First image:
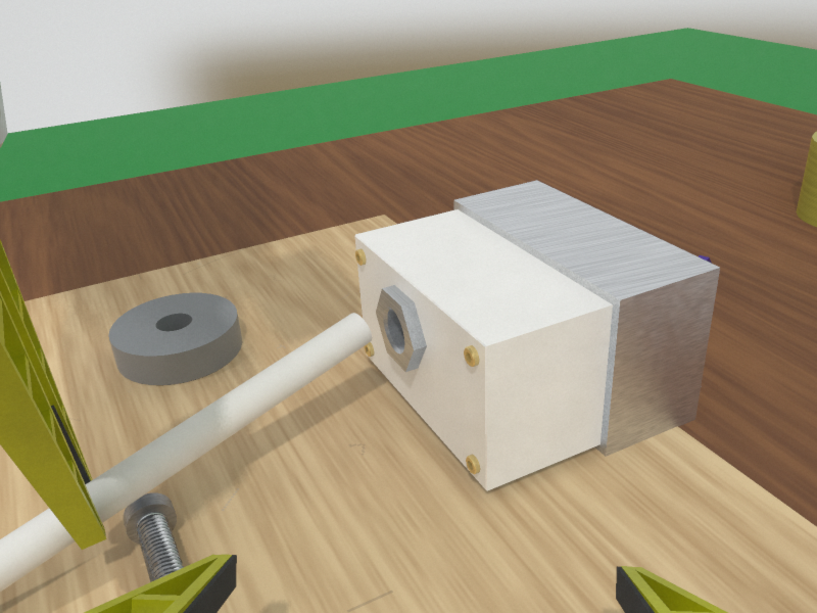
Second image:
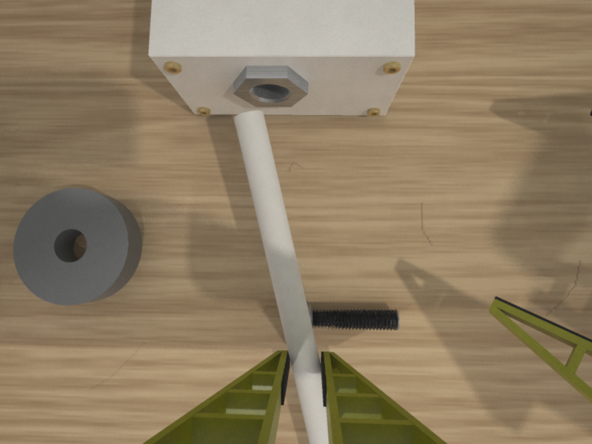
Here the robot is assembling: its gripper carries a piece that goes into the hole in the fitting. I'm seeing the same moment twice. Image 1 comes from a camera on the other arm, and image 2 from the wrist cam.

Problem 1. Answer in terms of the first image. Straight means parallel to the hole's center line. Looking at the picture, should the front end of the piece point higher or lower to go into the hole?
lower
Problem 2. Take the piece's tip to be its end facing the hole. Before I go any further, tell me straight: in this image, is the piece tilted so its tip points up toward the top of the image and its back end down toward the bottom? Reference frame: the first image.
Yes
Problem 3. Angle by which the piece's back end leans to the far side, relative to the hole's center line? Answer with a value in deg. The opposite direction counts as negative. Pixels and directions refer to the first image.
-6
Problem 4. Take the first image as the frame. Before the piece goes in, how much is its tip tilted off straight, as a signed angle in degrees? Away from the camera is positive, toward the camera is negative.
+6°
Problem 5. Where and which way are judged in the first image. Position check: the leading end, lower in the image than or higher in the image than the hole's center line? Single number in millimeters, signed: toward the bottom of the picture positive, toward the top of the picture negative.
-4
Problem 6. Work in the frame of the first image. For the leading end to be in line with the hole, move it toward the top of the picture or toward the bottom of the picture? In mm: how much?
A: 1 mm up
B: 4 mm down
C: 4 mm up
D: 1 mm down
B
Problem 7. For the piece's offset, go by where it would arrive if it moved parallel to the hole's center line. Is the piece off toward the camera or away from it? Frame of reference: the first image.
away
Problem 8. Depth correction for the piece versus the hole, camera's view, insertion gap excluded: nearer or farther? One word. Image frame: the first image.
nearer
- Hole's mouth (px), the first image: (393, 330)
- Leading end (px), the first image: (360, 327)
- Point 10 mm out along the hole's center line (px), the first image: (362, 339)
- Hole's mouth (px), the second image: (270, 94)
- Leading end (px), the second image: (248, 115)
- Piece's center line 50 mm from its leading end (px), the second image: (281, 259)
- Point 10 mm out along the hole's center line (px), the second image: (269, 122)
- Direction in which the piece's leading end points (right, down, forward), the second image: [-0.22, -0.97, -0.06]
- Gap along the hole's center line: 7 mm
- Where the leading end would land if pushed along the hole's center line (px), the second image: (249, 94)
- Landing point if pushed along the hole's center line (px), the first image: (383, 321)
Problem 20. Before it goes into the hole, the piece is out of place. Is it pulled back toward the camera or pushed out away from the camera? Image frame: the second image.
Pushed out
